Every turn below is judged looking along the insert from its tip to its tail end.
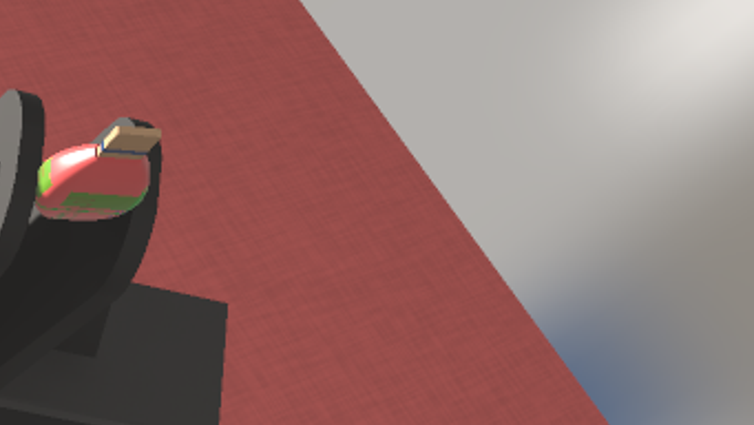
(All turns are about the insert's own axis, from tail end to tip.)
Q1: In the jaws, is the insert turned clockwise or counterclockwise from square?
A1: counterclockwise
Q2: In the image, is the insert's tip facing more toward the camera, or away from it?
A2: toward
